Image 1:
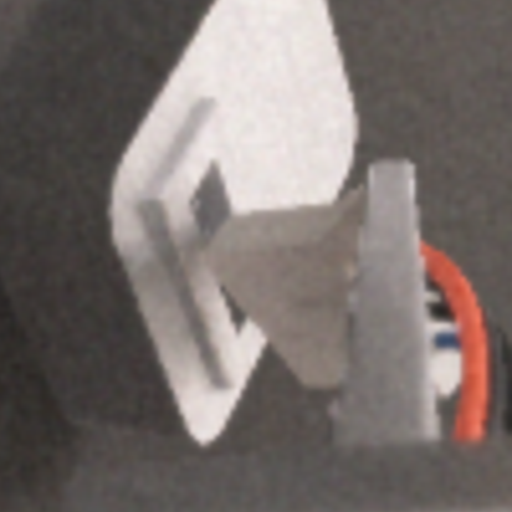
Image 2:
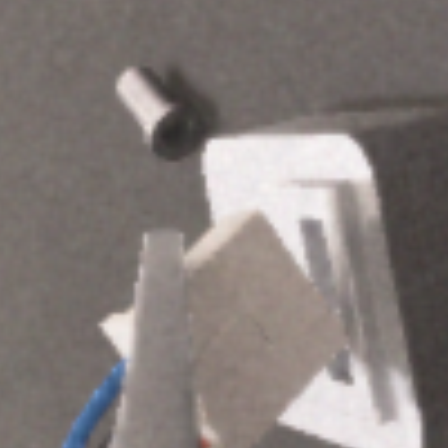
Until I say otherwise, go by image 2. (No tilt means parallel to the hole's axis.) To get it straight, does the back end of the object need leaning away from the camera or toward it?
Away from the camera
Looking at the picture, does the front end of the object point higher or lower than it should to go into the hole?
higher
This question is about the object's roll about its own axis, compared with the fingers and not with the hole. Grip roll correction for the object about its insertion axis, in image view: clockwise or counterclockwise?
clockwise
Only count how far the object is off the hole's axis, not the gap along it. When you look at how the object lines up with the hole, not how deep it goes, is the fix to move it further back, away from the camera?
Yes
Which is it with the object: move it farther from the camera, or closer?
Move it farther from the camera, 3 mm.
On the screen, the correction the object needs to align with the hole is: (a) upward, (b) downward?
(b) downward
